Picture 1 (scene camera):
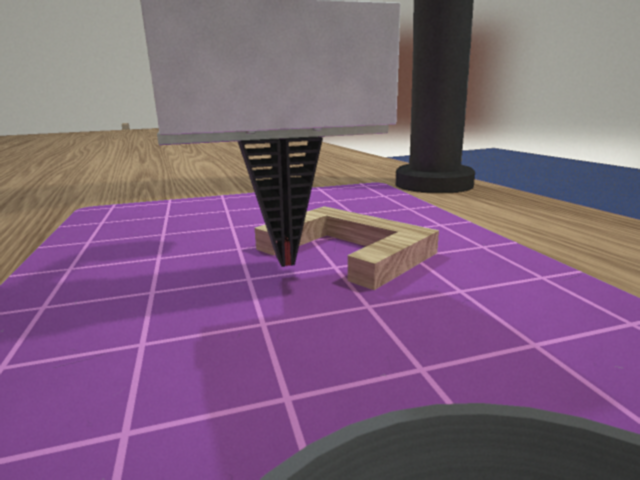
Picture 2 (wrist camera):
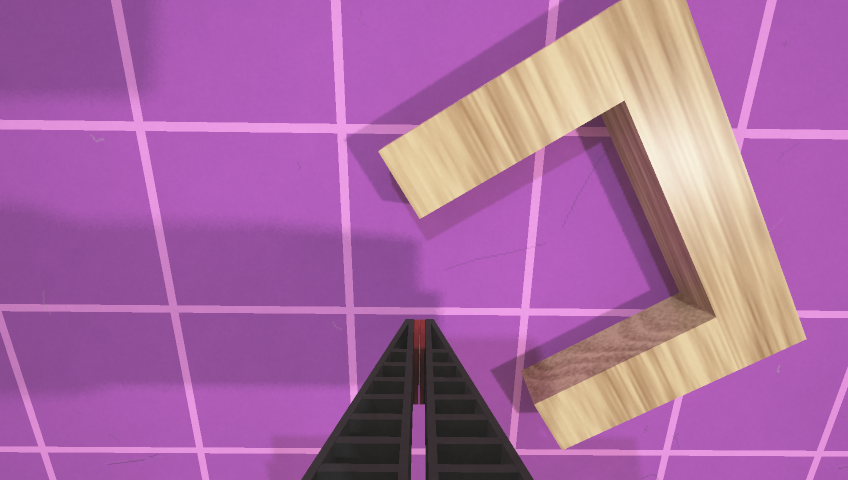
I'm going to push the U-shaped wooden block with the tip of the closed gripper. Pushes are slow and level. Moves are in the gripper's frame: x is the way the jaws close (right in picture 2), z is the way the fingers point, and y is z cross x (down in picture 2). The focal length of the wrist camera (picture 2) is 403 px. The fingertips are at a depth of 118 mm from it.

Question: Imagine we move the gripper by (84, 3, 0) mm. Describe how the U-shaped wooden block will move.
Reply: It slides, and turns counterclockwise by about 30° (seen from above).

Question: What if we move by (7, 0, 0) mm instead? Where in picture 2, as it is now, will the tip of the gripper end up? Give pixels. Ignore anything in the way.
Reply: (441, 345)

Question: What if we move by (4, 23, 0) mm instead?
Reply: (431, 412)

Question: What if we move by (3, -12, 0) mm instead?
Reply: (430, 308)

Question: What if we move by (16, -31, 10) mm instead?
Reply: (473, 235)
